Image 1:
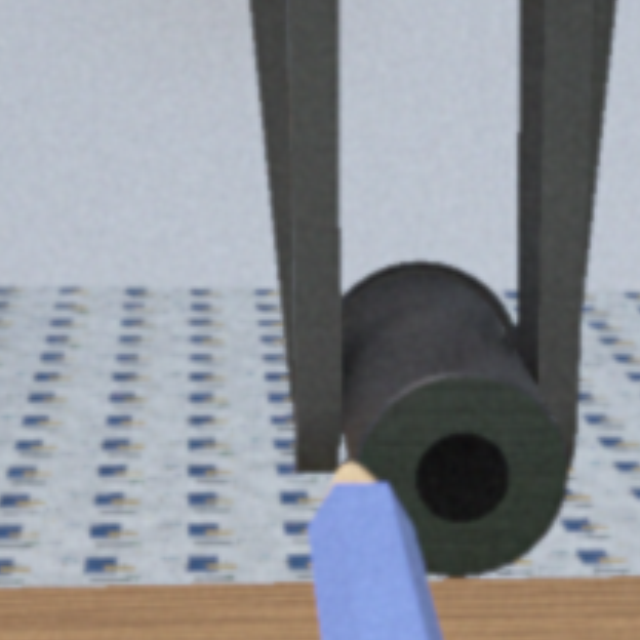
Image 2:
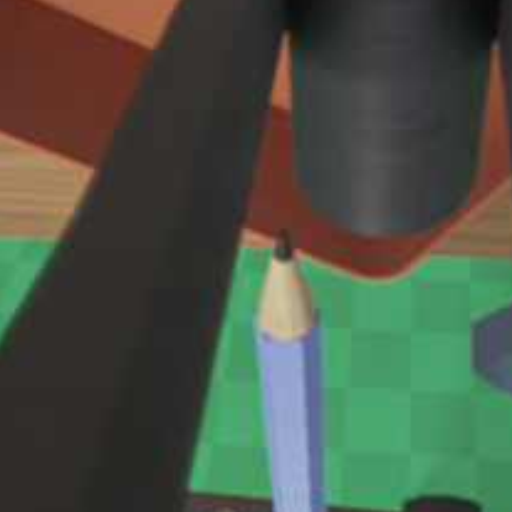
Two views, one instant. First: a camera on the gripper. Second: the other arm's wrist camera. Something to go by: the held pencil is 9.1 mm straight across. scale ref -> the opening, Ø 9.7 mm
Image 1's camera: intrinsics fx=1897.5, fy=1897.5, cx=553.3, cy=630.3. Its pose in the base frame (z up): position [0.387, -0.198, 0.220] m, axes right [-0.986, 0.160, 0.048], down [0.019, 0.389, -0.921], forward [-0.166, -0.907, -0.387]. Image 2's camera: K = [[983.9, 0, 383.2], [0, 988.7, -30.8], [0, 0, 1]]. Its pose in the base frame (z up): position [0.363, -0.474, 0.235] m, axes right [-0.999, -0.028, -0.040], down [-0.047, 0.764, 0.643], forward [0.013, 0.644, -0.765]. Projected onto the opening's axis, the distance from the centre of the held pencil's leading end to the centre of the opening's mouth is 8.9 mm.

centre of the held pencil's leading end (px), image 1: (347, 462)
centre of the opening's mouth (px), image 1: (462, 478)
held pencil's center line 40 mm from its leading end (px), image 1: (379, 624)
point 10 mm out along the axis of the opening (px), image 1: (474, 510)
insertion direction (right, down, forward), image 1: [-0.16, -0.39, 0.91]
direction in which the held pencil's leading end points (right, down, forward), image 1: [-0.16, -0.39, 0.91]
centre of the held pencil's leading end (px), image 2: (282, 232)
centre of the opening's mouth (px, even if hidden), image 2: (385, 160)
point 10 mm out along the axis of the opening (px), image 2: (383, 211)
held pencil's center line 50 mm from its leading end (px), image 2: (294, 424)
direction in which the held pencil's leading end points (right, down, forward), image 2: [0.03, -0.76, -0.64]
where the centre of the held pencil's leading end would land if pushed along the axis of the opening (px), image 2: (279, 186)
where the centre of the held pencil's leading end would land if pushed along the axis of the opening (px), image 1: (342, 434)
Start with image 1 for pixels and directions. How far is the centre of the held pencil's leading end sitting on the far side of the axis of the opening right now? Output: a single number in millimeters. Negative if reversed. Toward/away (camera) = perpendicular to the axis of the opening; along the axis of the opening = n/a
-7.8
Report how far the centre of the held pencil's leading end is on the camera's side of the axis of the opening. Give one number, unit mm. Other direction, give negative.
+7.8
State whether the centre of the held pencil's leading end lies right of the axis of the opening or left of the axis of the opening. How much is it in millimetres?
left, 10.4 mm
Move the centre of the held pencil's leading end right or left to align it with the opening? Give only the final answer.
right
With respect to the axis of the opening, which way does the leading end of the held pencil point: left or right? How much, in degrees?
0 degrees
